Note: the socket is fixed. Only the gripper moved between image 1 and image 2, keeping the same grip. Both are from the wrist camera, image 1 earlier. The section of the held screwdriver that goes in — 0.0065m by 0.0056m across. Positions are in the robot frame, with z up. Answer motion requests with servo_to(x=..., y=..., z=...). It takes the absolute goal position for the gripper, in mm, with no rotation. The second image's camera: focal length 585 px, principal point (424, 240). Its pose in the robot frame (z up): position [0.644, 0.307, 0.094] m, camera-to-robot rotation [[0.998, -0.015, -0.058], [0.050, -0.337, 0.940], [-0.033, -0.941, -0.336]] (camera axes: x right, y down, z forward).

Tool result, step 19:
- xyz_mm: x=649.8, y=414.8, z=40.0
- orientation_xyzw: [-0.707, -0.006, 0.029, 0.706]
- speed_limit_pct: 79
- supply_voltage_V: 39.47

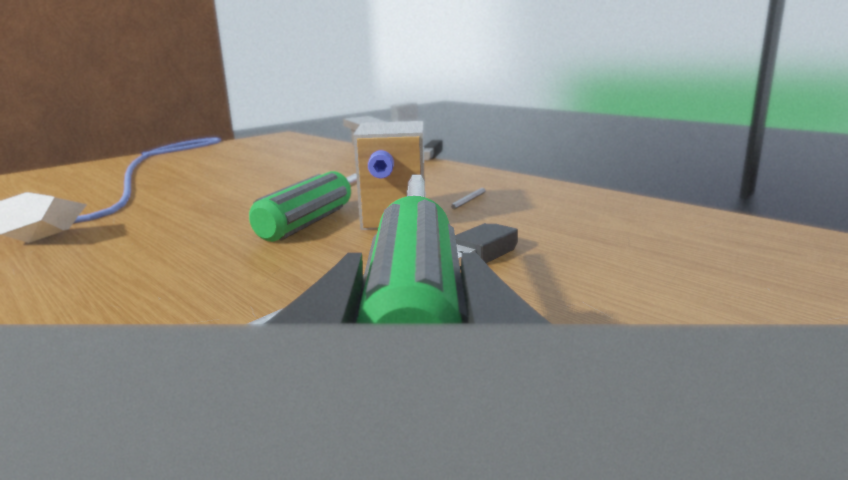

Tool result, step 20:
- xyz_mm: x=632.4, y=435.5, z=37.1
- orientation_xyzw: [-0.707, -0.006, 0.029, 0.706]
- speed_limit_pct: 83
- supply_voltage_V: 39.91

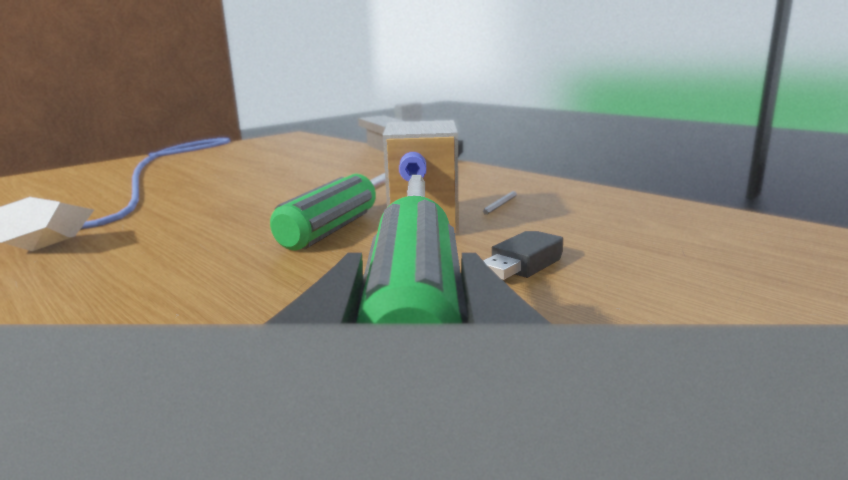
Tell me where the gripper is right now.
x=632.4, y=435.5, z=37.1
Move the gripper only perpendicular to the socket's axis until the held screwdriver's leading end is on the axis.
servo_to(x=630.1, y=435.4, z=35.3)
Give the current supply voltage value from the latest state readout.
39.91 V
